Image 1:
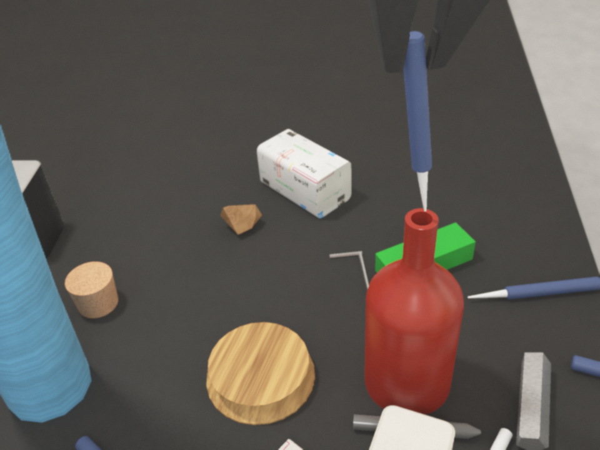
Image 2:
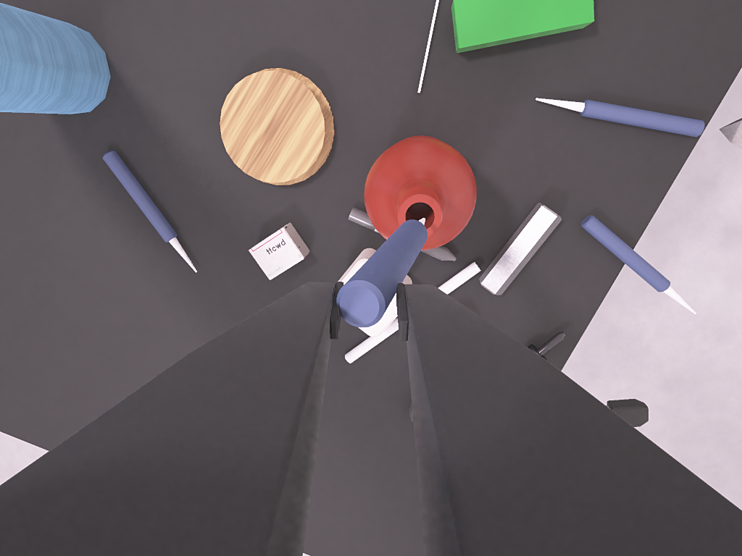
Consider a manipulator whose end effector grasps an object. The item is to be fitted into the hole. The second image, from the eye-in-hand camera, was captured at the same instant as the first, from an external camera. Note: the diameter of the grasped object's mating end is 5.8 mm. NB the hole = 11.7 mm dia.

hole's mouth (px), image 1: (421, 218)
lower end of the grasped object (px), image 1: (425, 210)
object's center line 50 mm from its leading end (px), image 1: (419, 134)
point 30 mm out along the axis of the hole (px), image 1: (425, 174)
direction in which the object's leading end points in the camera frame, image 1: [0.18, 0.72, 0.67]
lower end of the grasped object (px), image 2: (423, 219)
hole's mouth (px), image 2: (419, 216)
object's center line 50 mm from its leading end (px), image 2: (402, 247)
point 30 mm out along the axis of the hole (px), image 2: (419, 231)
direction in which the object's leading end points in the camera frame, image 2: [0.23, -0.28, 0.93]
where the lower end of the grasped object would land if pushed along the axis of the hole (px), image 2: (423, 217)
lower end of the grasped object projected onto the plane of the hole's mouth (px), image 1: (424, 218)

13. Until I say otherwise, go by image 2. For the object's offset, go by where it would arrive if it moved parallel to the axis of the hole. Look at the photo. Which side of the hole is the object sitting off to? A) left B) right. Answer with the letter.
B

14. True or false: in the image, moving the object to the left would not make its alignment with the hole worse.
True

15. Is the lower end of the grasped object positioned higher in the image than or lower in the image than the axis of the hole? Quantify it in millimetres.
lower, 0.1 mm

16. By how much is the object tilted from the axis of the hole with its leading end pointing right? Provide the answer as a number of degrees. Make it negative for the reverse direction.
7.5

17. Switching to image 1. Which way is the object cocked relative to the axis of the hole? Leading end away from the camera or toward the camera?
away

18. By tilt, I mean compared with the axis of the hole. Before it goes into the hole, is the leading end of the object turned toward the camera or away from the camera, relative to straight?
away
